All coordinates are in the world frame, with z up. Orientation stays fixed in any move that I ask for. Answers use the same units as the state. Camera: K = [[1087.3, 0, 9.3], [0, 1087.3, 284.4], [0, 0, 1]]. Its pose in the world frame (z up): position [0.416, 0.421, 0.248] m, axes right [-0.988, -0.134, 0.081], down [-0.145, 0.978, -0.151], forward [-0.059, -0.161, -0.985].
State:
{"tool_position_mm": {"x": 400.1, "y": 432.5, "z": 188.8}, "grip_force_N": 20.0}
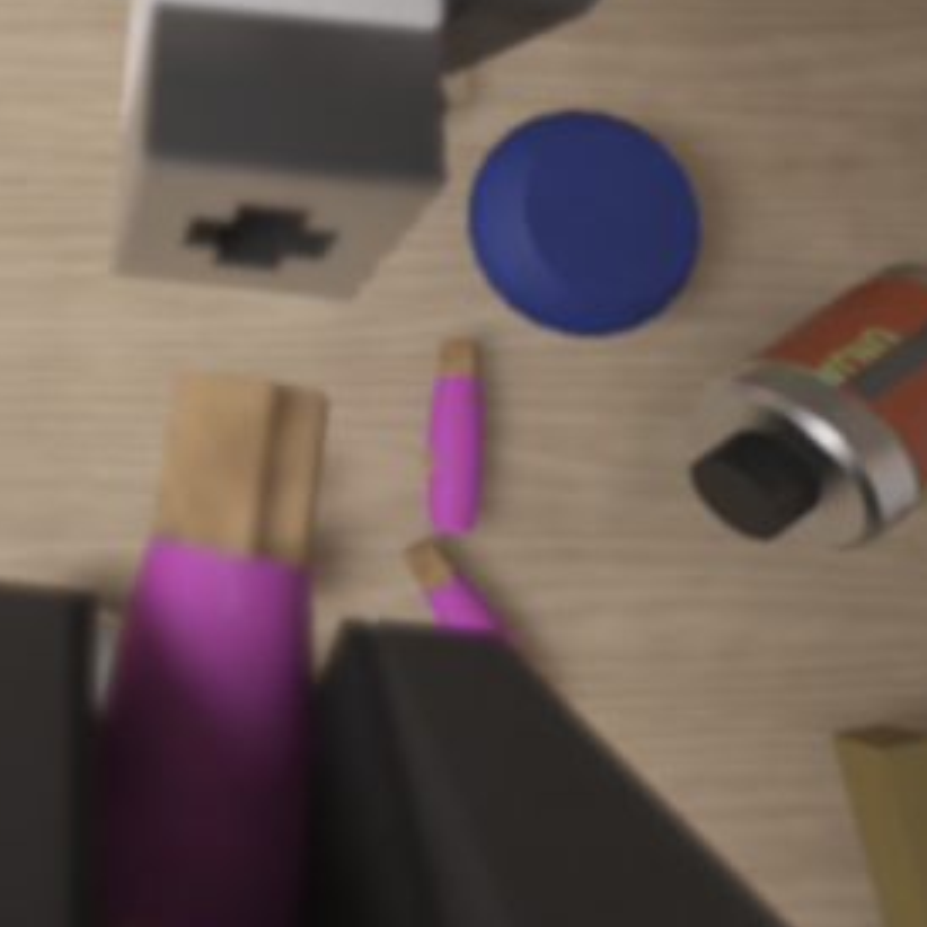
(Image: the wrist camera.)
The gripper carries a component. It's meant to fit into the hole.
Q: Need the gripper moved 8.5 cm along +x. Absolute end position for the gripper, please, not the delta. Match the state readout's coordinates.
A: {"x": 485.1, "y": 432.5, "z": 188.8}

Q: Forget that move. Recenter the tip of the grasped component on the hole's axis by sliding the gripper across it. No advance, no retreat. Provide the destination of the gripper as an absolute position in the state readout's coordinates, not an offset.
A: {"x": 400.0, "y": 432.5, "z": 188.7}
